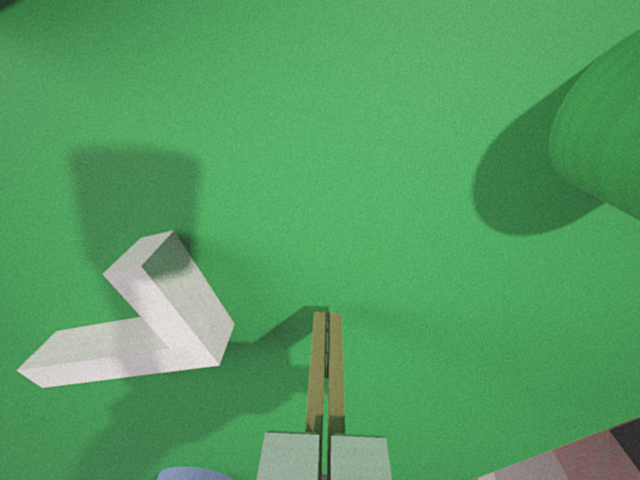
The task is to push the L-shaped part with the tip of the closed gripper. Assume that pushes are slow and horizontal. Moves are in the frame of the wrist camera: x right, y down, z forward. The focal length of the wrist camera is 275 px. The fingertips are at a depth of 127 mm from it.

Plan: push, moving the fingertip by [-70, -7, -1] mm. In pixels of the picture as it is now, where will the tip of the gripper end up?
[174, 304]

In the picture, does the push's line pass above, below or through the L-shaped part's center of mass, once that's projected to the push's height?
Above it

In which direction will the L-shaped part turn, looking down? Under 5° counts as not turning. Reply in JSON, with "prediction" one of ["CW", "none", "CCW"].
{"prediction": "CCW"}
